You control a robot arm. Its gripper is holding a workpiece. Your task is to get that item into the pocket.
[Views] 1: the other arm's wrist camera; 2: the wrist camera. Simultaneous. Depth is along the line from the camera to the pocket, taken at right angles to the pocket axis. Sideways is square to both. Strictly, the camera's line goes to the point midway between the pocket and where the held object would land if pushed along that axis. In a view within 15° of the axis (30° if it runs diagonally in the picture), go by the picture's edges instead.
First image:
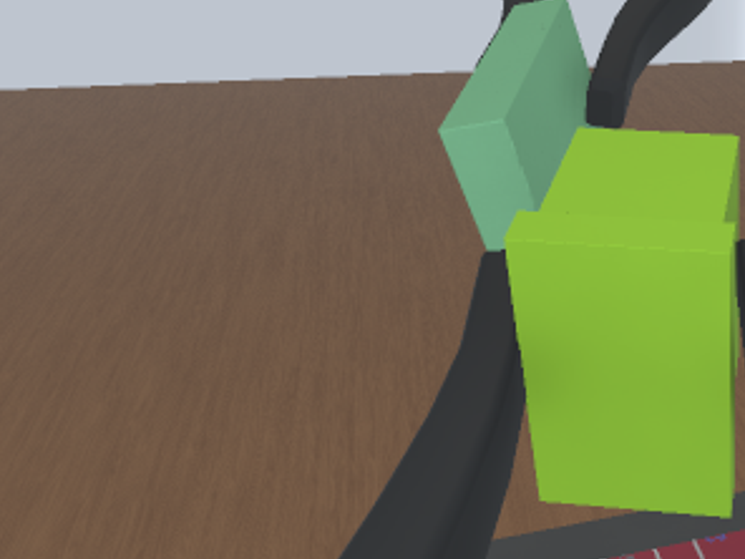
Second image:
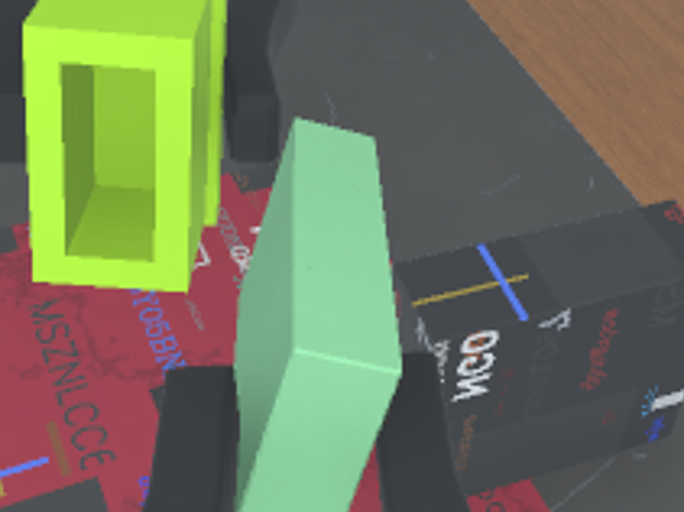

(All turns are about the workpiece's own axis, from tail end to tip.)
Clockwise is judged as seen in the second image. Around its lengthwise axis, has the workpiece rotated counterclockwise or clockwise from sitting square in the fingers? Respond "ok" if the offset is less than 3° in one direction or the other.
Clockwise
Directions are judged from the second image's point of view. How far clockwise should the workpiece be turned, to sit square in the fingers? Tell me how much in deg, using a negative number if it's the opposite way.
-19.3
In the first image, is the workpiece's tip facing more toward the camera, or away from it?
Toward
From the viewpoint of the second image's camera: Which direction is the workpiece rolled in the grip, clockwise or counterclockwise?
Clockwise
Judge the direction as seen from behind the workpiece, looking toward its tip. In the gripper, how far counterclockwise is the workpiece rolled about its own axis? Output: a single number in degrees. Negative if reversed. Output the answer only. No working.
-19.3
